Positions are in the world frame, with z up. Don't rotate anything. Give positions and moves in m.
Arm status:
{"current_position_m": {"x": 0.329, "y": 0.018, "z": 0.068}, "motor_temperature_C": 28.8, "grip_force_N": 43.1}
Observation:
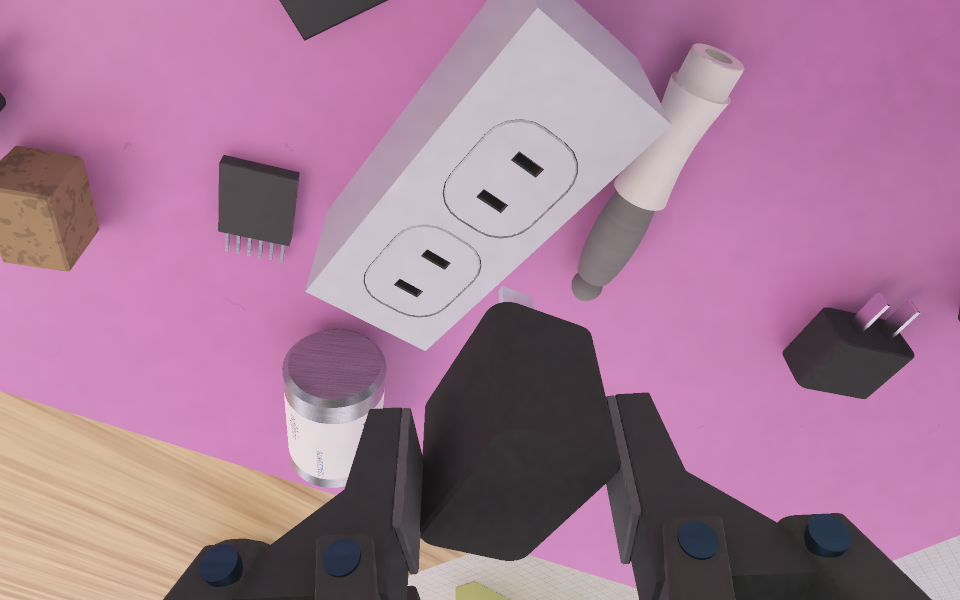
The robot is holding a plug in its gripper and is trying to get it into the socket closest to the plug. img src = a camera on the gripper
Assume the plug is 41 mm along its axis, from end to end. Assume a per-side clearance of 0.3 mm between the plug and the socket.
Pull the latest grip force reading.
43.1 N

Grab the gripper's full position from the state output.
{"x": 0.329, "y": 0.018, "z": 0.068}

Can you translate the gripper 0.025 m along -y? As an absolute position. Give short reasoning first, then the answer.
Now at {"x": 0.329, "y": 0.018, "z": 0.068}
Move by {"x": 0.000, "y": -0.025, "z": 0.000}
x: 0.329 + 0.000 = 0.329
y: 0.018 - 0.025 = -0.007
z: 0.068 + 0.000 = 0.068
=> {"x": 0.329, "y": -0.007, "z": 0.068}
